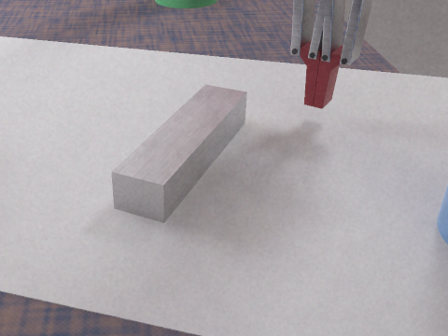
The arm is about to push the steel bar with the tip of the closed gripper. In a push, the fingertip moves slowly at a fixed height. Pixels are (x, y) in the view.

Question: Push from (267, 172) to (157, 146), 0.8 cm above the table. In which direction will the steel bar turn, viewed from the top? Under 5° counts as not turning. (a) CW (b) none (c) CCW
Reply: a
